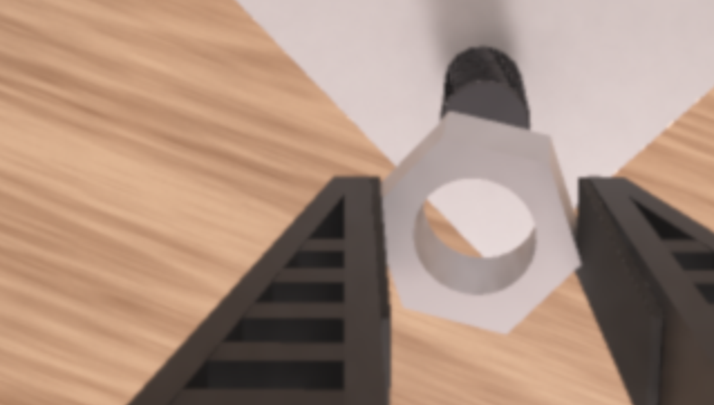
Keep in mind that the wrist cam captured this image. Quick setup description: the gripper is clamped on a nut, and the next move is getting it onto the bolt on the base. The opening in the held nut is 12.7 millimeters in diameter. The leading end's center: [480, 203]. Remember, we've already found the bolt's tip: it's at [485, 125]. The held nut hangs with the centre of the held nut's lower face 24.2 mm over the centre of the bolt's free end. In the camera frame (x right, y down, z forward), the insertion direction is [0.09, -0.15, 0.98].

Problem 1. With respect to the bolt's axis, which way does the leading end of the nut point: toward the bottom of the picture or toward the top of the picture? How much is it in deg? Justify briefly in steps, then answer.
Leading end at [480, 203]
10 mm back along its center line: [474, 236]
If it were straight, that would be at [481, 231]
The difference has a component of 5.8 px toward the bottom of the picture
At about 9.34 px/mm, that's 5.8 / 9.34 = 0.6 mm
Its tail end leans asin(0.6 / 10) = 3° that way, so its leading end points toward the top of the picture
Answer: Up, 3°

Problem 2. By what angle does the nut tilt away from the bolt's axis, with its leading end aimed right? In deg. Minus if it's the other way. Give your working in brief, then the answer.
Leading end at [480, 203]
10 mm back along its center line: [474, 236]
If it were straight, that would be at [481, 231]
The difference has a component of 7.1 px left
At about 9.74 px/mm, that's 7.1 / 9.74 = 0.7 mm
Its tail end leans asin(0.7 / 10) = 4° that way, so its leading end points right
Answer: 4
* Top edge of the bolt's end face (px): [486, 81]
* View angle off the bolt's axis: 13°
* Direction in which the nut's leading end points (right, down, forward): [0.17, -0.21, 0.96]
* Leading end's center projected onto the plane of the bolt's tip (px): [478, 149]
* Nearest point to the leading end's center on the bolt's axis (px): [488, 175]
